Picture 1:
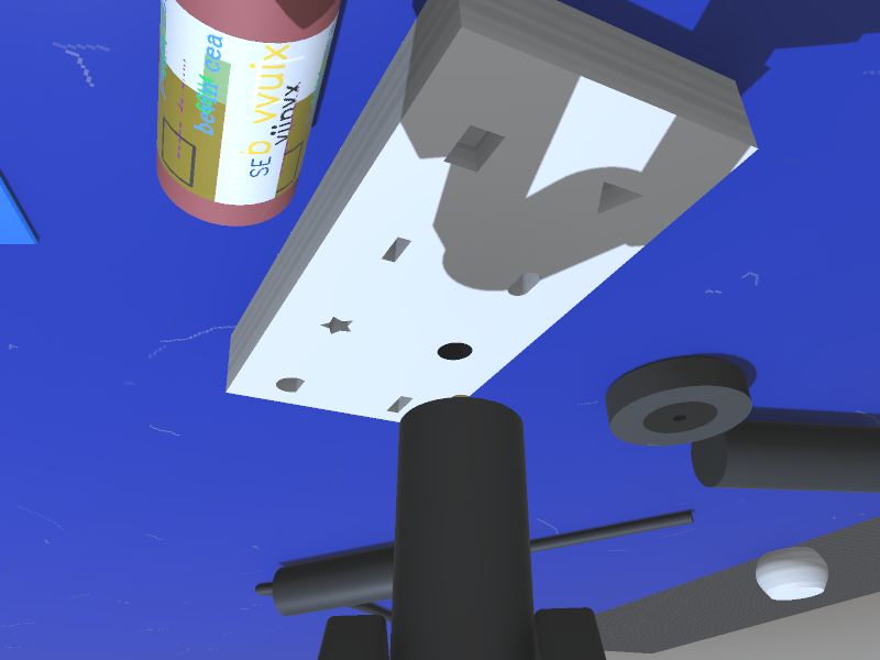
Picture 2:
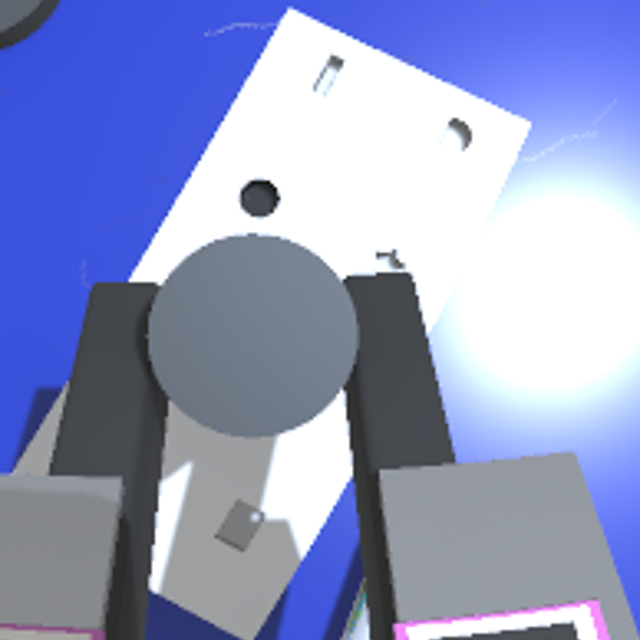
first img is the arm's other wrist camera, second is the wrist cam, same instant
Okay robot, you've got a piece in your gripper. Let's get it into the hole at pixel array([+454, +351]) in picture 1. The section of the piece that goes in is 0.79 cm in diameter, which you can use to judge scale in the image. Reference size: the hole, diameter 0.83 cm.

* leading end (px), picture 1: [460, 400]
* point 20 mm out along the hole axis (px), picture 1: [460, 429]
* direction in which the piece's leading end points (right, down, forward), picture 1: [0.01, -0.82, 0.57]
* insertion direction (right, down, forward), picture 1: [-0.05, -0.85, 0.52]
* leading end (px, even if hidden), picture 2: [253, 340]
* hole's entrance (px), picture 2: [259, 198]
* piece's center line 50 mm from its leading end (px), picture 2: [253, 337]
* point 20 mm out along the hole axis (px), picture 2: [253, 176]
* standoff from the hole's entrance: 28 mm
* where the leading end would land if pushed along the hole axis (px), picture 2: [262, 350]
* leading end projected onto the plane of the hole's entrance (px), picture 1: [451, 274]
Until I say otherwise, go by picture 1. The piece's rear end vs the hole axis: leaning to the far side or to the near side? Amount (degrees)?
near side, 4°
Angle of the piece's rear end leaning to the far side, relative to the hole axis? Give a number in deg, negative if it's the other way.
-4
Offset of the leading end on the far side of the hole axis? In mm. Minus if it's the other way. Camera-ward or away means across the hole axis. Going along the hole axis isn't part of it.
-31
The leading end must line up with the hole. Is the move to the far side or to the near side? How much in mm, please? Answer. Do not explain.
far side, 31 mm
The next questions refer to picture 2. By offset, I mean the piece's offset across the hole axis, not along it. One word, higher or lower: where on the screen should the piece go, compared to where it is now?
higher
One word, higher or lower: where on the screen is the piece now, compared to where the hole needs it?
lower
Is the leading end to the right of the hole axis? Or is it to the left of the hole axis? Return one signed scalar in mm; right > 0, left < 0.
0
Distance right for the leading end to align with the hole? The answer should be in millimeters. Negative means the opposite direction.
0
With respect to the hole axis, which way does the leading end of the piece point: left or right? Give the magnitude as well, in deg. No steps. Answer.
left, 3°
